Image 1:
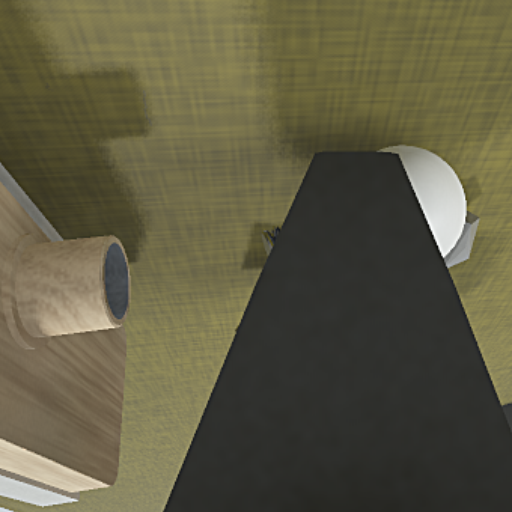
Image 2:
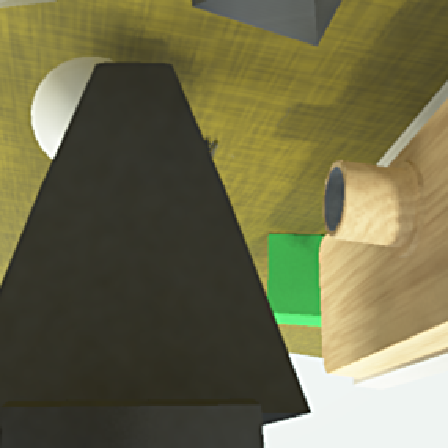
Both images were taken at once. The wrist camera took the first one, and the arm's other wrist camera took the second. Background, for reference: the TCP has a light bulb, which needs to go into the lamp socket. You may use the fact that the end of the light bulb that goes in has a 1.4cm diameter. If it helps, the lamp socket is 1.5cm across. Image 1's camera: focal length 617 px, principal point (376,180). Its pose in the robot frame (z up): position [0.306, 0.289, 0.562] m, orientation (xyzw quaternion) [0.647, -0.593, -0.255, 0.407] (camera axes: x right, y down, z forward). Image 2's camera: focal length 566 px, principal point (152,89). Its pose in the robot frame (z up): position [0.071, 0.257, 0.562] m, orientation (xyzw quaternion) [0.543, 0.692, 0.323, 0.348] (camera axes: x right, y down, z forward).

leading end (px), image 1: (272,261)
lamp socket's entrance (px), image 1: (117,280)
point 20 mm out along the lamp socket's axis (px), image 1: (220,268)
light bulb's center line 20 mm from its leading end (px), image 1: (358,226)
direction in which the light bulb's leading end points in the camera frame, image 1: [-0.89, 0.35, -0.29]
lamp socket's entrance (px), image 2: (333,198)
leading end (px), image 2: (208,166)
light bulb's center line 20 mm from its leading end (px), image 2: (131,132)
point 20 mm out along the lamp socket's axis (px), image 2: (248,186)
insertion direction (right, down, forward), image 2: [0.99, 0.13, -0.04]
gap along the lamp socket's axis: 30.1 mm
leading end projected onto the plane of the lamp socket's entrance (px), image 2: (338,184)
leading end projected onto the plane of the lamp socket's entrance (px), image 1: (123,279)
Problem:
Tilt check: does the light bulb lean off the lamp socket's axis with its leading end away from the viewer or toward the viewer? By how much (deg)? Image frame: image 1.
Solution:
9° toward
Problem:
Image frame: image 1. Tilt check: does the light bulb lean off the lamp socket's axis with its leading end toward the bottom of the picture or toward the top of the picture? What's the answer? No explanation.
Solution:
down
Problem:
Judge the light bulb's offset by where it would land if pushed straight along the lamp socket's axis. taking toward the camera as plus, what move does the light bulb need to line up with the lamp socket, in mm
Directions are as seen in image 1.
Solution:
+4.1 mm
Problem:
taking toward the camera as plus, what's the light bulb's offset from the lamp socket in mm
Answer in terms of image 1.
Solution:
-4.1 mm
